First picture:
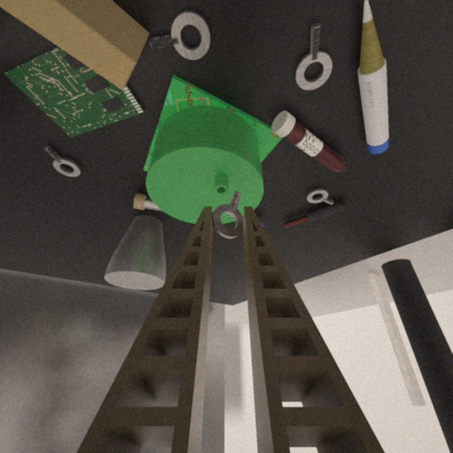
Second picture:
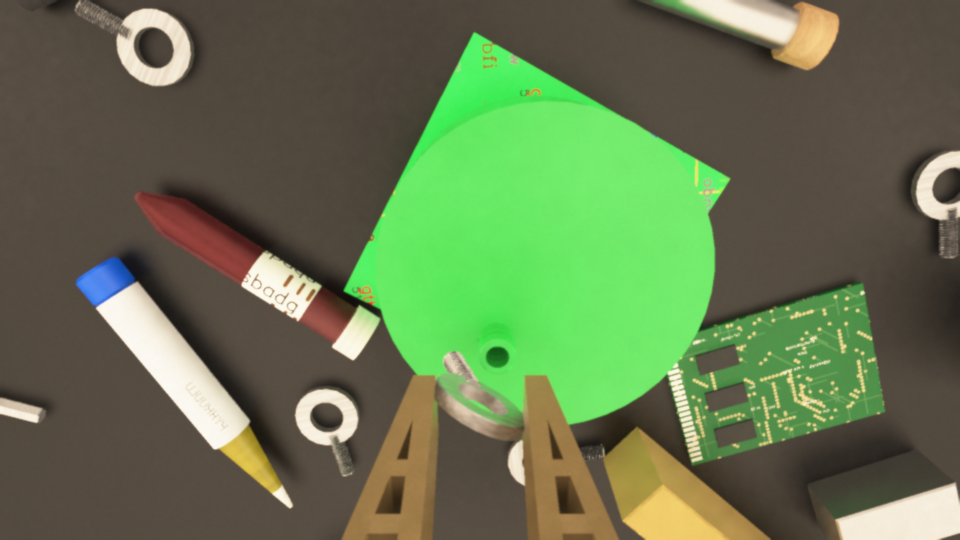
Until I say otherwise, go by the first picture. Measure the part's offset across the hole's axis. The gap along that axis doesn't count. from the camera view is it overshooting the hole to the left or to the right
to the right

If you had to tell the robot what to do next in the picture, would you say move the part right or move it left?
I'd say move it left.

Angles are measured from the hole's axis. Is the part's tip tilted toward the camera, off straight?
No.

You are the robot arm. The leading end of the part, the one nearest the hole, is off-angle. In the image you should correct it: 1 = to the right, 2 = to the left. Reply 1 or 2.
2

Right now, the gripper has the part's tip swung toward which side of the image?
Right

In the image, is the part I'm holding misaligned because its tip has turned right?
Yes
